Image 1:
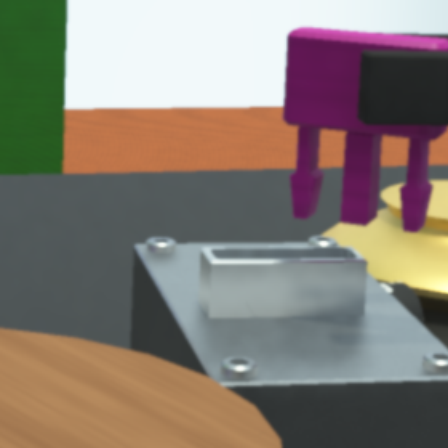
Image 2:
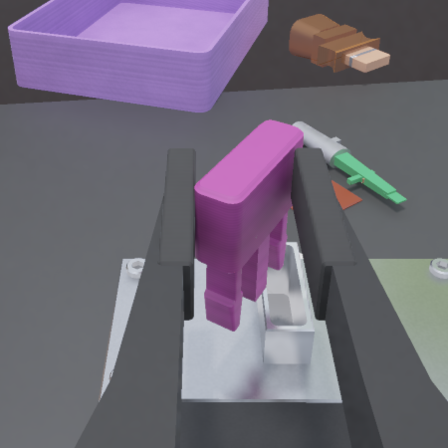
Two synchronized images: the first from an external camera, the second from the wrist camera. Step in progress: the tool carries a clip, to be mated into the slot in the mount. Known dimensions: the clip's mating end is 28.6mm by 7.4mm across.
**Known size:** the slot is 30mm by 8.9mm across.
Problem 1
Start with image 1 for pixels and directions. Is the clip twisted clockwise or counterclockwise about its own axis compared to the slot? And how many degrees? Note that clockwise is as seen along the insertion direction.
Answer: 31 degrees clockwise

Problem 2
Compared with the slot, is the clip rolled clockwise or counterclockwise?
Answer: clockwise

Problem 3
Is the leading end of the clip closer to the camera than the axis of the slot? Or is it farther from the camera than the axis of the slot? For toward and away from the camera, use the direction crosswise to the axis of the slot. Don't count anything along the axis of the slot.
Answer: closer

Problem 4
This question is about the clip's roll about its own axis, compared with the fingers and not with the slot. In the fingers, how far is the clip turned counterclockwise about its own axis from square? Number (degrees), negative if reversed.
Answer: -31

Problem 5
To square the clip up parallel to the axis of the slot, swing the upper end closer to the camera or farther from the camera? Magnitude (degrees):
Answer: 0 degrees

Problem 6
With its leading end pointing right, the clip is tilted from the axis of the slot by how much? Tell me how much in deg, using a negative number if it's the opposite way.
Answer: 0
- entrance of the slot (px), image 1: (283, 253)
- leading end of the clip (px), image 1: (358, 221)
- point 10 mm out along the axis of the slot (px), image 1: (286, 206)
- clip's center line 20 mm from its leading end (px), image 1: (364, 123)
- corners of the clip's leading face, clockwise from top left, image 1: (292, 217), (303, 210), (425, 225), (416, 233)
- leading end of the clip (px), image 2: (246, 290)
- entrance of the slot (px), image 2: (282, 282)
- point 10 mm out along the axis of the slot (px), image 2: (285, 252)
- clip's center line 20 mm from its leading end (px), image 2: (249, 223)
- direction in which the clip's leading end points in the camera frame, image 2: [0.01, 0.86, 0.52]
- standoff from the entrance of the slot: 9.2 mm
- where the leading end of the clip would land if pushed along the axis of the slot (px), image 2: (245, 318)
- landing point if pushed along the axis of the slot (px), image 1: (356, 266)

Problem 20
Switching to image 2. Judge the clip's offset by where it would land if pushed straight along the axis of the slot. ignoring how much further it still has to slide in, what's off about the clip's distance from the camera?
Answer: it's too close

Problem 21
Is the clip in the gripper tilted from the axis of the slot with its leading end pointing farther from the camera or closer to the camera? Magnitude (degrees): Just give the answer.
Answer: 0 degrees

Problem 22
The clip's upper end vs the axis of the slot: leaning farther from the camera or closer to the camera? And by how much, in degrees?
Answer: 0 degrees
